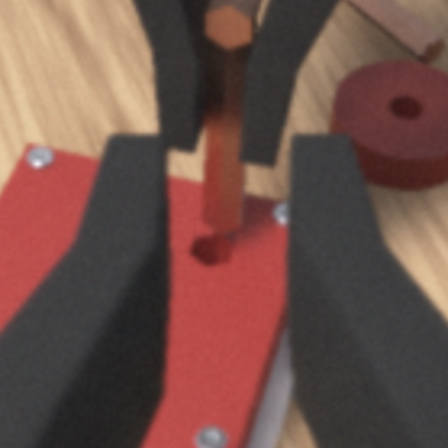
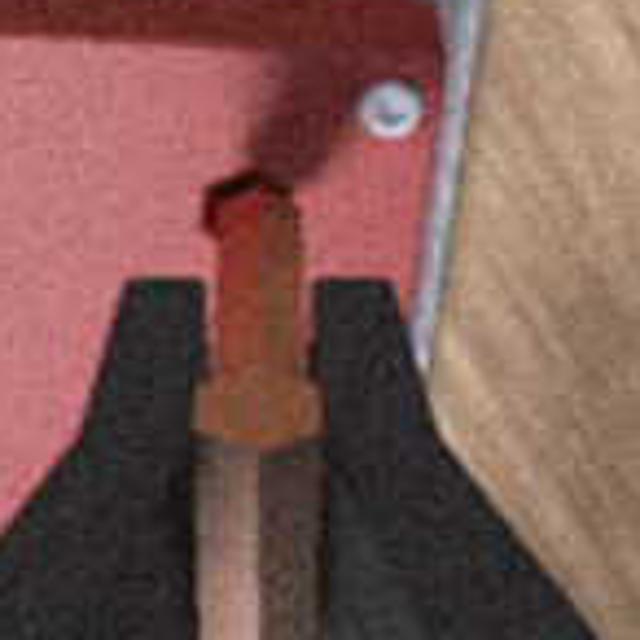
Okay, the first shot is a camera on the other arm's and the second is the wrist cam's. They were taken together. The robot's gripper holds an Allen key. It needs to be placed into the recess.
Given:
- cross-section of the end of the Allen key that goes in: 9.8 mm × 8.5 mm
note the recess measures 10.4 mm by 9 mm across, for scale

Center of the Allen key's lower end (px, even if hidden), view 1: (222, 219)
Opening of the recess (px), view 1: (212, 248)
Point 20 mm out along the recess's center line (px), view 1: (215, 185)
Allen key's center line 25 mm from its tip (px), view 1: (227, 136)
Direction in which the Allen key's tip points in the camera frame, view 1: [-0.04, 0.66, 0.75]
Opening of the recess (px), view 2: (247, 212)
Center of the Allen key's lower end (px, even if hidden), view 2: (260, 224)
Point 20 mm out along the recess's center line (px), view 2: (245, 317)
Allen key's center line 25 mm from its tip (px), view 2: (259, 368)
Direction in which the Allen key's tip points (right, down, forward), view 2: [0.00, -0.62, 0.79]
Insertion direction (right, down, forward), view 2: [0.00, -0.62, 0.79]
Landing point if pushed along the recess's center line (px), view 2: (260, 190)
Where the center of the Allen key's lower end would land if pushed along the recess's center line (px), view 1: (221, 240)
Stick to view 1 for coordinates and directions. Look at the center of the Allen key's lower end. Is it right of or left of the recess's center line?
Right
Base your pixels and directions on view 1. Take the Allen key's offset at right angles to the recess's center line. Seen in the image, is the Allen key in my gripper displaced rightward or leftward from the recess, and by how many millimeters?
Rightward, 1.9 mm
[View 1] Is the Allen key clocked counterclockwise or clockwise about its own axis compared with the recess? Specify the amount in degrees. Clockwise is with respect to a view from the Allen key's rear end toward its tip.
Counterclockwise, 4°
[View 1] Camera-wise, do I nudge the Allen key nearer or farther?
nearer
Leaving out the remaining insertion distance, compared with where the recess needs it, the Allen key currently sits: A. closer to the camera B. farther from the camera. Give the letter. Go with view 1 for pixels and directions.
B
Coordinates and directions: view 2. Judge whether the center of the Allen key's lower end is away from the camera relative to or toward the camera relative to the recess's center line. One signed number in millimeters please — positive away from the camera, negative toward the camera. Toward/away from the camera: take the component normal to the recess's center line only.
-2.8
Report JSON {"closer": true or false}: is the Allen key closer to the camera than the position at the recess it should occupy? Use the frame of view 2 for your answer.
{"closer": true}
